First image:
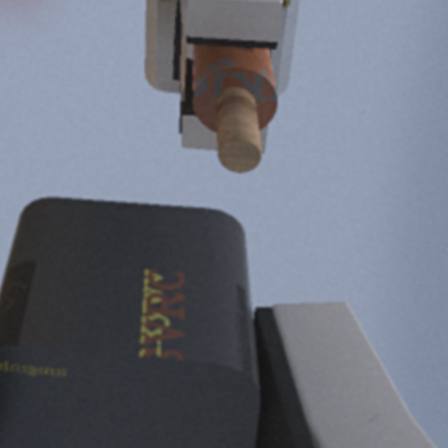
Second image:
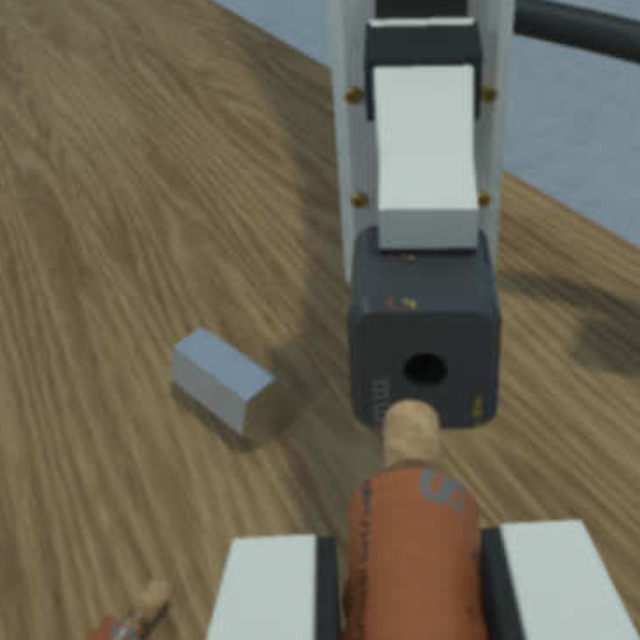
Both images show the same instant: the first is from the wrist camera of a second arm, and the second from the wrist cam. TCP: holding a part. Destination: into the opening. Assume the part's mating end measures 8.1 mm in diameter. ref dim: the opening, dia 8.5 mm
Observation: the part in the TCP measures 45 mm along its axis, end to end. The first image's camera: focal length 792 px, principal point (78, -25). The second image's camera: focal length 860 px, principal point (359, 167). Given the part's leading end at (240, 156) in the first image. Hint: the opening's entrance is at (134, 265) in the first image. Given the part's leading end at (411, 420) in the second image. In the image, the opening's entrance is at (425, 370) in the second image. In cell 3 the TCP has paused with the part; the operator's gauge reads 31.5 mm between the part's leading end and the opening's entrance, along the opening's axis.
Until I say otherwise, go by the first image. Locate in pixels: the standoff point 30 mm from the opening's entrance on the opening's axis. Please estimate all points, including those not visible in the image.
(144, 142)

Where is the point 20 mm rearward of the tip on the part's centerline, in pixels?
(234, 95)

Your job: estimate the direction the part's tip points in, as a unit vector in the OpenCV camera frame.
[-0.12, 0.43, -0.89]

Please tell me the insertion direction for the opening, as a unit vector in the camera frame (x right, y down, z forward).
[-0.12, 0.43, -0.89]

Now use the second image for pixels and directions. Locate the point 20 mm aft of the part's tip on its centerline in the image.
(413, 532)

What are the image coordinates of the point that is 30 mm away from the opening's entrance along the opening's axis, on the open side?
(430, 496)

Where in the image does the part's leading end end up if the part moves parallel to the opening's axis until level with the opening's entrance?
(409, 294)

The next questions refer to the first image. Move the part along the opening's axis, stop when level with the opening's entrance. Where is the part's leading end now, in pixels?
(252, 290)

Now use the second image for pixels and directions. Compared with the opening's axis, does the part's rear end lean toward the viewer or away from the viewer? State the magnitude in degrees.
0 degrees

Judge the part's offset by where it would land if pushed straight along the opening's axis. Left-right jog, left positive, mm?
-3 mm

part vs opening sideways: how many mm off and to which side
3 mm, left

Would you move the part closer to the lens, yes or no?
No

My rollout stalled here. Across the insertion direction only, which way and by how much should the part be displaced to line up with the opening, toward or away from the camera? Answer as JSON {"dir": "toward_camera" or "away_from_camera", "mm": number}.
{"dir": "away_from_camera", "mm": 18}
